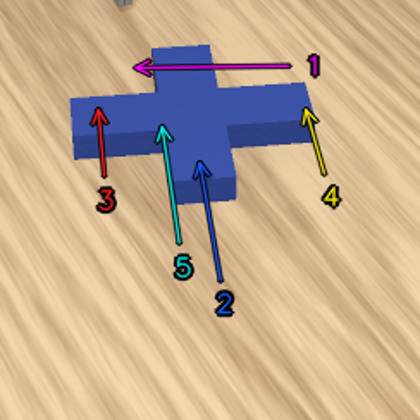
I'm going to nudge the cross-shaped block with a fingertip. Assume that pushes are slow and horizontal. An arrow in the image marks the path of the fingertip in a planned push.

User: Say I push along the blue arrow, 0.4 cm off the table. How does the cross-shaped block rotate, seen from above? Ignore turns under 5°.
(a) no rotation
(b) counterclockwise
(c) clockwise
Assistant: a
